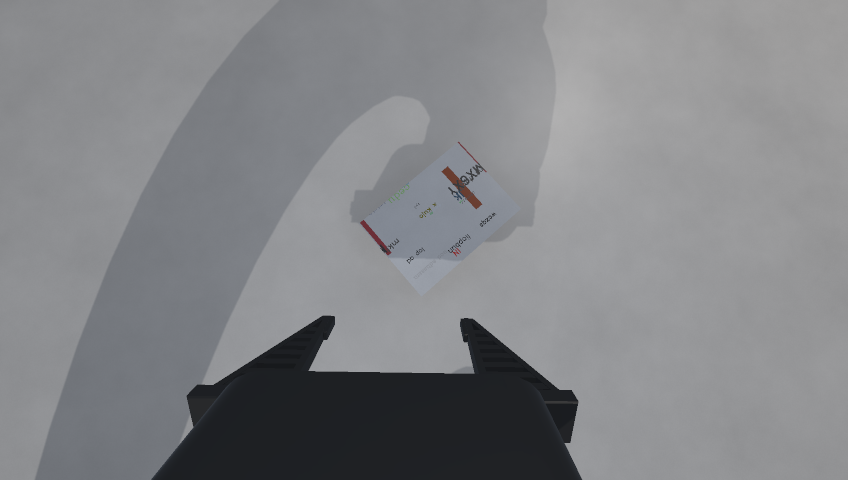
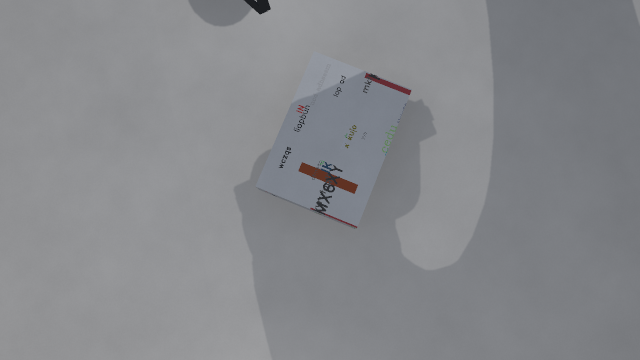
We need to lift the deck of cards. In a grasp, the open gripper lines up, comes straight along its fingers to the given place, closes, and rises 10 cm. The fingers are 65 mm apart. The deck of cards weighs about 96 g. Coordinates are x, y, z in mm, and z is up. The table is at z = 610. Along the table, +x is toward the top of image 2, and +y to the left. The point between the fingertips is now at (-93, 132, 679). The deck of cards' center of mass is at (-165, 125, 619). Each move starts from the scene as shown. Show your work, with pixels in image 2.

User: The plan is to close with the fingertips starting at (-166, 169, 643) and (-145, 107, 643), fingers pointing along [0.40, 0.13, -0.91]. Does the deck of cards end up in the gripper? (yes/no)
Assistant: Open fingertips: (262, 133) and (366, 100)
Their height above the table: 33 mm
Way in: clear.
Between the pads: nothing. They close 15 mm short of it.
Answer: no

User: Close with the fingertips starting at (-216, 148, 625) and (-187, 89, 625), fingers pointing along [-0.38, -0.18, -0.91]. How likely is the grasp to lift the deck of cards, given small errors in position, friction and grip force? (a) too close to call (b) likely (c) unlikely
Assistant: Open fingertips: (298, 219) and (392, 173)
Their height above the table: 15 mm
Way in: clear.
The fingers overlap it by 6 mm from their tips.
They meet a corner or a slope.
That's too steep for friction to hold.
Answer: c
